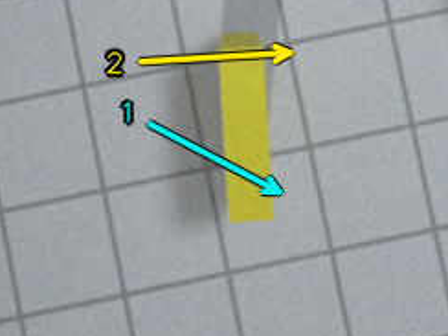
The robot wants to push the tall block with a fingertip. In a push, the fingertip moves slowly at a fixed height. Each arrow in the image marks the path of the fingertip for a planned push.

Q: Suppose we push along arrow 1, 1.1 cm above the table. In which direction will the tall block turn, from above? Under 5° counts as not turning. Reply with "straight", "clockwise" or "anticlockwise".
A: anticlockwise
